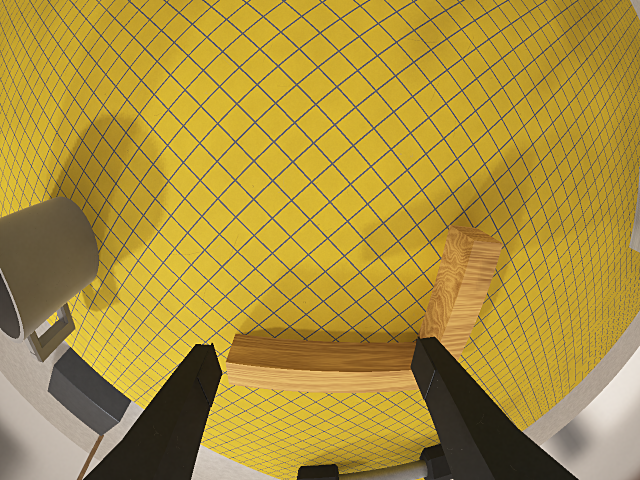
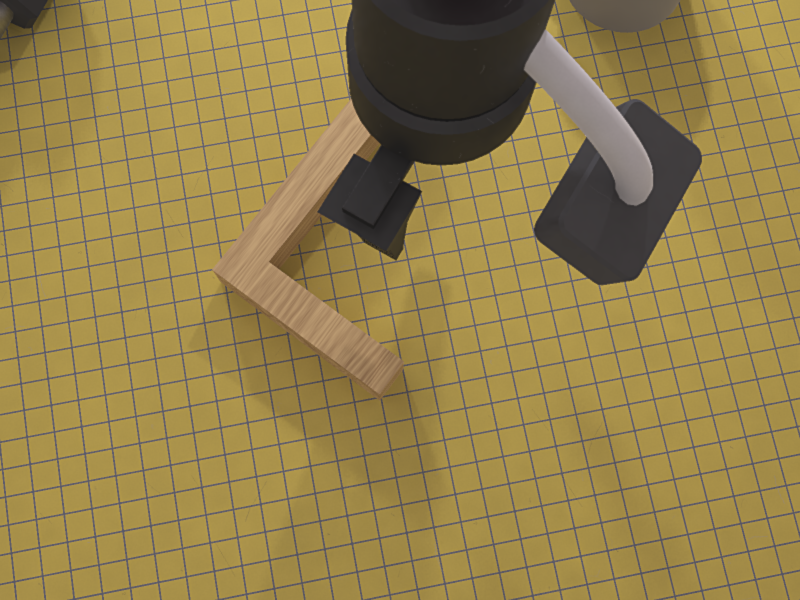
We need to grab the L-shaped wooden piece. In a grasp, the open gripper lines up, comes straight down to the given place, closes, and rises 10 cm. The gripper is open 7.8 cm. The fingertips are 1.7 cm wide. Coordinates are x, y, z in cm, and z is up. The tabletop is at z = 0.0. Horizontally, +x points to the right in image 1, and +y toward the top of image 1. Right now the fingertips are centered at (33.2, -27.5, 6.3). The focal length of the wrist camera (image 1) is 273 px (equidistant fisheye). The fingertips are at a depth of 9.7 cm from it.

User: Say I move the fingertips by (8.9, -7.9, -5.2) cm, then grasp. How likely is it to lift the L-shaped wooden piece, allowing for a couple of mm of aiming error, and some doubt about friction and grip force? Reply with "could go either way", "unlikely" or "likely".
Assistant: unlikely
